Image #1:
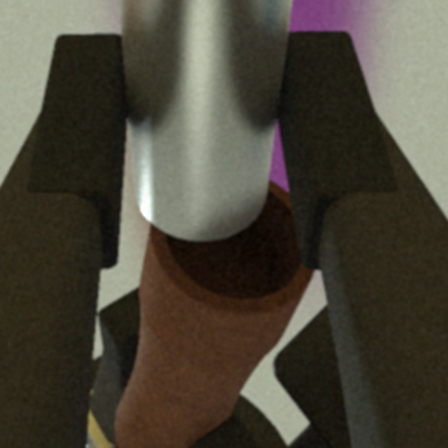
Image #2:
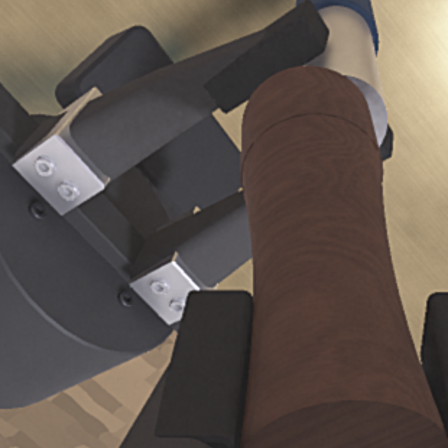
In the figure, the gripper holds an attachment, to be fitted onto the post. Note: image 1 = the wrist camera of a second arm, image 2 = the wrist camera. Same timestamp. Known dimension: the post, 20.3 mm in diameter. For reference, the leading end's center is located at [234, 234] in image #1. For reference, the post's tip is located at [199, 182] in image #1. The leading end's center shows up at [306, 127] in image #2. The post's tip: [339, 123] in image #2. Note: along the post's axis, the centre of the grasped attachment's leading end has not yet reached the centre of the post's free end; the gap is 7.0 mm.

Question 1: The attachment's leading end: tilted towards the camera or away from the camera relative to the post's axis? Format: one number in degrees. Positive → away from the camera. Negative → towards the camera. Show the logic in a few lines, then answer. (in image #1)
Leading end at [234, 234]
50 mm back along its center line: [188, 369]
If it were straight, that would be at [222, 369]
The difference has a component of 4.3 px towards the camera
At about 4.96 px/mm, that's 4.3 / 4.96 = 0.9 mm
Its back end leans asin(0.9 / 50) = 1° that way, so its leading end points away from the camera
Answer: 1

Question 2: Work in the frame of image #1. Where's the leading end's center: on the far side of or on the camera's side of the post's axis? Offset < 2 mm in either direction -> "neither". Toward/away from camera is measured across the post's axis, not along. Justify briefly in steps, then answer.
Image #1: leading end at [234, 234], post at [199, 182]
Image #2: leading end at [306, 127], post at [339, 123]
Let g be the gap along the axis, d the offset away from image #1's camera, and s the offset to the right in image #1
s ≈ 5.7 mm
In image #1 it looks 7.6 mm out along the axis: 0.59 g - 0.81 d + 0.03 s = 7.6
In image #2 it looks -6.6 mm across the axis (right is positive): 0.82 d - 0.57 s = -6.6
Solving: g = 7.0 mm, d = -4.1 mm
Answer: Camera's side

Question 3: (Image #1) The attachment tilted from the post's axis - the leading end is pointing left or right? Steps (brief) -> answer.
Leading end at [234, 234]
50 mm back along its center line: [188, 369]
If it were straight, that would be at [222, 369]
The difference has a component of 34.0 px left
At about 5.02 px/mm, that's 34.0 / 5.02 = 6.8 mm
Its back end leans asin(6.8 / 50) = 8° that way, so its leading end points right
Answer: Right
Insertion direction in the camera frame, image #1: [-0.04, -0.71, -0.70]
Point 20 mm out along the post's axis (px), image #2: [341, 163]
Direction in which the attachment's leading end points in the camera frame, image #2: [-0.04, -0.69, 0.72]
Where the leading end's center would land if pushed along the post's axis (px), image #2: [307, 114]
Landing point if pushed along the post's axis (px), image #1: [236, 208]
